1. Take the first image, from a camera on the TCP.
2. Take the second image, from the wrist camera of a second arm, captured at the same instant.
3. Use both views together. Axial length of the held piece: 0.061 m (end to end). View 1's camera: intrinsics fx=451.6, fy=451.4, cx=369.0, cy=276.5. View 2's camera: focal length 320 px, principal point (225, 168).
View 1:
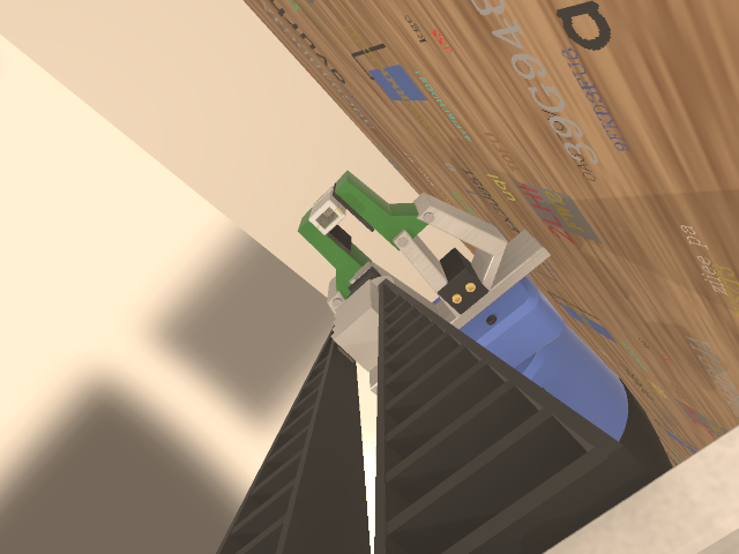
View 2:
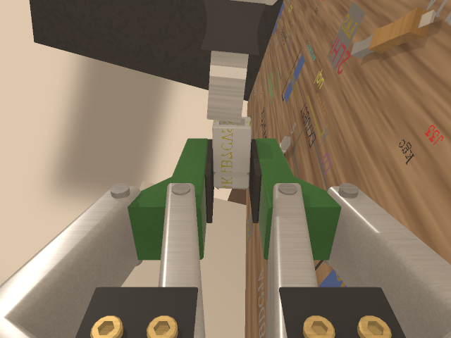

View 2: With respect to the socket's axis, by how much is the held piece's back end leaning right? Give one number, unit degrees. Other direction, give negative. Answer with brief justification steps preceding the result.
Tip at (224, 117)
20 mm back along its center line: (232, 26)
If it were straight, that would be at (224, 26)
The difference has a component of 8.5 px right
At about 4.77 px/mm, that's 8.5 / 4.77 = 1.8 mm
Its back end leans asin(1.8 / 20) = 5° that way, so its tip points left
Answer: 5

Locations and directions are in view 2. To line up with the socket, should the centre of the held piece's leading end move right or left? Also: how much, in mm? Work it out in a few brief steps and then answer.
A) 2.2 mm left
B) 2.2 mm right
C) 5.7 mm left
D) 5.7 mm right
Tip at (224, 117), socket at (232, 121)
Gap along the axis ≈ 10.8 mm
Pushed straight in, it lands at (224, 157)
Its miss has a component of 7.7 px left
Scale that way ≈ 3.47 px/mm
Offset = 7.7 / 3.47 = 2.2 mm
Answer: B

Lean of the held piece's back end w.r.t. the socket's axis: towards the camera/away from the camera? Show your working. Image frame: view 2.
Tip at (224, 117)
20 mm back along its center line: (232, 26)
If it were straight, that would be at (224, 26)
The difference has a component of 1.0 px away from the camera
At about 0.59 px/mm, that's 1.0 / 0.59 = 1.7 mm
Its back end leans asin(1.7 / 20) = 5° that way, so its tip points towards the camera
Answer: away

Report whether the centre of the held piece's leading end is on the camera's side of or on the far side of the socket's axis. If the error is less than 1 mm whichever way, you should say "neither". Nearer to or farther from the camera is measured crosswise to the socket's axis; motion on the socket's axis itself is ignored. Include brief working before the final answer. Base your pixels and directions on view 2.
View 2: tip at (224, 117), socket at (232, 121)
View 1: tip at (366, 271), socket at (326, 218)
Let g be the gap along the axis, d the offset away from view 2's camera, and s the offset to the right in view 2
s ≈ -2.2 mm
In view 2 it looks 0.8 mm out along the axis: 0.93 g + 0.37 d = 0.8
In view 1 it looks 19.7 mm across the axis (right is positive): -0.85 d + 0.52 s = 19.7
Solving: g = 10.6 mm, d = -24.5 mm
Answer: camera's side

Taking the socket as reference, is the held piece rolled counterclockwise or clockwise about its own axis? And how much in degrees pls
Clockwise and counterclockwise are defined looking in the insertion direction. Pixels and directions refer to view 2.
0°
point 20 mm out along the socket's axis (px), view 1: (323, 235)
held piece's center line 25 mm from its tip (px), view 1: (367, 293)
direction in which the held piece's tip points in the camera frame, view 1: [-0.02, -0.32, 0.95]
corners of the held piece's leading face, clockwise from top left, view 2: (208, 113), (240, 116), (240, 122), (206, 119)
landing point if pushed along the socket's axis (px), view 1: (365, 260)
